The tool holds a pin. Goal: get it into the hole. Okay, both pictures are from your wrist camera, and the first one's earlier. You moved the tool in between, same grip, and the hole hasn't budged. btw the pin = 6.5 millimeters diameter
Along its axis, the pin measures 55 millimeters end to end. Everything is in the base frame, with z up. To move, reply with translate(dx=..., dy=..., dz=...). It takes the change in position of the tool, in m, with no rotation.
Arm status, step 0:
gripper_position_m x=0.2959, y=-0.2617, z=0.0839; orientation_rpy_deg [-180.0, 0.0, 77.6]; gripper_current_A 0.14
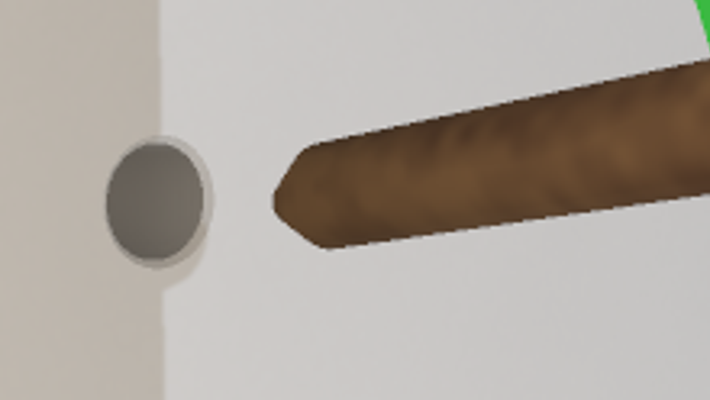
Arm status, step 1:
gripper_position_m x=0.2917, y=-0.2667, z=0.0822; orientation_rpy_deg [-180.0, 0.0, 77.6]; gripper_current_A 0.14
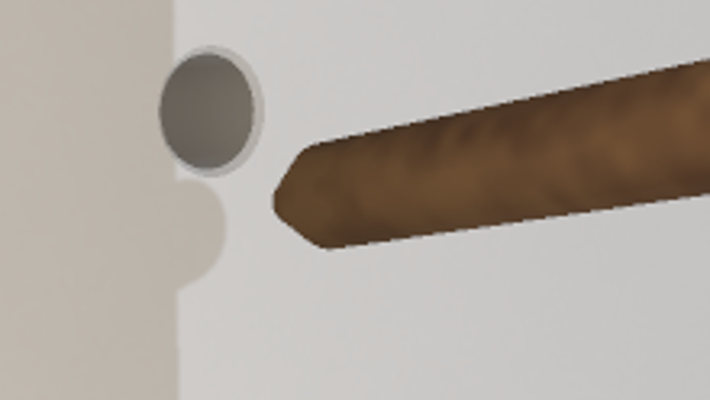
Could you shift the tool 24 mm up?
translate(dx=0.0000, dy=0.0000, dz=0.0240)
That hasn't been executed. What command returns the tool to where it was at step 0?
translate(dx=0.0042, dy=0.0050, dz=0.0017)
